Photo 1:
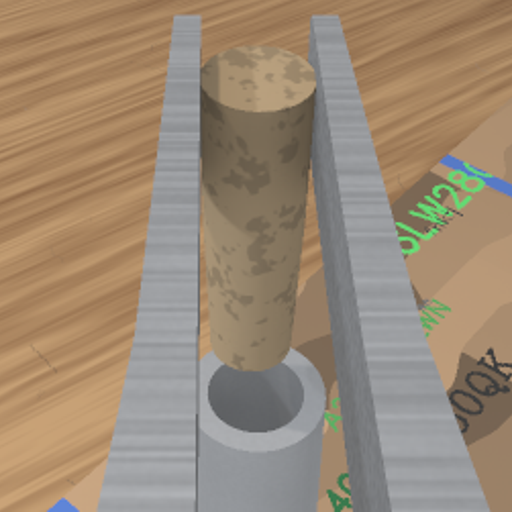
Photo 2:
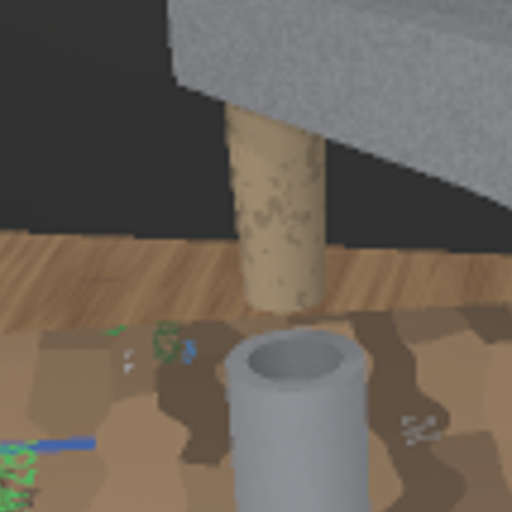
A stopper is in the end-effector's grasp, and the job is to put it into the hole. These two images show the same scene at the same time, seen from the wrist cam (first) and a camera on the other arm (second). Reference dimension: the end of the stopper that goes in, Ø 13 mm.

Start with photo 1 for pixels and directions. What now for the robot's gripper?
Shift the stopper 0.9 mm right. Then slide it straight in.
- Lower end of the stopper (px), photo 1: x=250, y=340
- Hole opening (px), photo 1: x=255, y=392
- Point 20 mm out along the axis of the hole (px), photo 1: x=259, y=290
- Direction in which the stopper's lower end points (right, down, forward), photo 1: [0.00, 0.85, 0.52]
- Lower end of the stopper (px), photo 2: x=285, y=295
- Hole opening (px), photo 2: x=295, y=359
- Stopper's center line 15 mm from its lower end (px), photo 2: x=279, y=195
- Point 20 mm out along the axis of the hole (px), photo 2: x=288, y=229
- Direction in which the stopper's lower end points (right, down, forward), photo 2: [0.01, 0.87, 0.49]
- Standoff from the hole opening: 10.2 mm
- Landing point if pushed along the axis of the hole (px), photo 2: x=288, y=360
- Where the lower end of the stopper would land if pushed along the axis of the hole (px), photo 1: x=249, y=390
